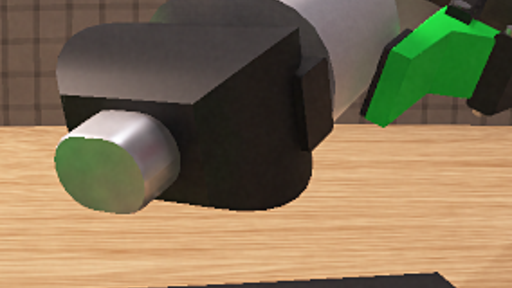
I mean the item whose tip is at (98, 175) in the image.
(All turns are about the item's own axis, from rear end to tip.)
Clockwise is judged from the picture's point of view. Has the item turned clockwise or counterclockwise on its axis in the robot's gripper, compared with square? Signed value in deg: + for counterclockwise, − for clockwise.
23

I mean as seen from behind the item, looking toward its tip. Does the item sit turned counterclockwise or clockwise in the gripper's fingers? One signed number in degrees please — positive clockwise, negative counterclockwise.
23

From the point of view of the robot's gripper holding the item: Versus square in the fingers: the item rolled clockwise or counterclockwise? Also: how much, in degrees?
clockwise, 23°
